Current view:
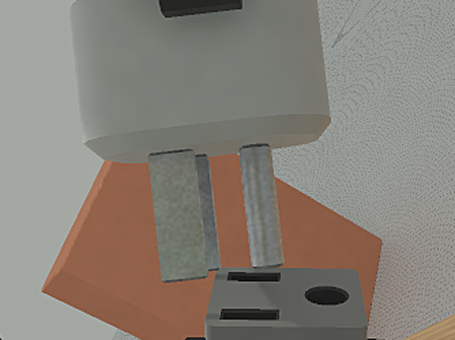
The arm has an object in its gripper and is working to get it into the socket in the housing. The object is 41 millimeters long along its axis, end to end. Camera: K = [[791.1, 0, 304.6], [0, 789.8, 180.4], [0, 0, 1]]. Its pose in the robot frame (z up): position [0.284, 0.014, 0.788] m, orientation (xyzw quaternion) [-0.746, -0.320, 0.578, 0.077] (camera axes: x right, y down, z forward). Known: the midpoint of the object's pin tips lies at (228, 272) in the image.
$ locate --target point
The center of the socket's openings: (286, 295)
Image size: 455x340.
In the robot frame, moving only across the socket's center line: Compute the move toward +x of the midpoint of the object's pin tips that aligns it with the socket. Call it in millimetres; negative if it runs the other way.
1
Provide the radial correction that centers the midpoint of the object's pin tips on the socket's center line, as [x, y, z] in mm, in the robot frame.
[1.2, 4.7, -7.1]
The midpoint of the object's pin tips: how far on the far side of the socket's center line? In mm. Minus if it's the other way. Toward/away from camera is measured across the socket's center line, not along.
1
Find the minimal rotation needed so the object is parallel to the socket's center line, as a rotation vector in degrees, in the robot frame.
[-5, 10, -17]
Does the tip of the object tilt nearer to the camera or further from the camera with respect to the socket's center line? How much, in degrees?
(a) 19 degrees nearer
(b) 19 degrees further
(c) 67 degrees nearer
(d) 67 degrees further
a
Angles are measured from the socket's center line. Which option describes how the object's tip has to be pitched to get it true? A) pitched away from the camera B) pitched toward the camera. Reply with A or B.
A
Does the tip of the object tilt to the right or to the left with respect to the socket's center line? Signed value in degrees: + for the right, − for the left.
7
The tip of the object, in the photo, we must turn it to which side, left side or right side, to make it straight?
left
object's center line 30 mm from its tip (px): (205, 68)
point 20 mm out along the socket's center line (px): (288, 164)
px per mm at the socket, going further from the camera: 3.0
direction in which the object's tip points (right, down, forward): [0.11, 0.99, -0.03]
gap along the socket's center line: 3 mm
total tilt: 20 degrees
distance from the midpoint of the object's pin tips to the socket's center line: 9 mm
